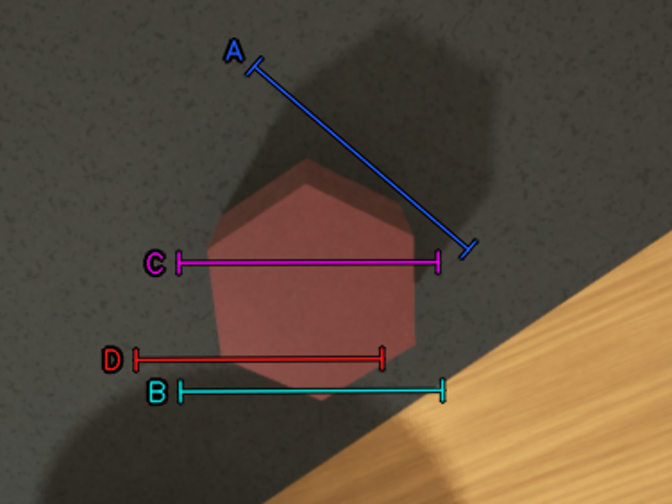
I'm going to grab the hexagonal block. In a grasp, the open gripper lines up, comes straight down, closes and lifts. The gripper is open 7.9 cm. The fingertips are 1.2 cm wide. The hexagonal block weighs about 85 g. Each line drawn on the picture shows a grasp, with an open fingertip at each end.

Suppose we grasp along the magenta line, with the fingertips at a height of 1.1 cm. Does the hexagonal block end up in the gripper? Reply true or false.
true
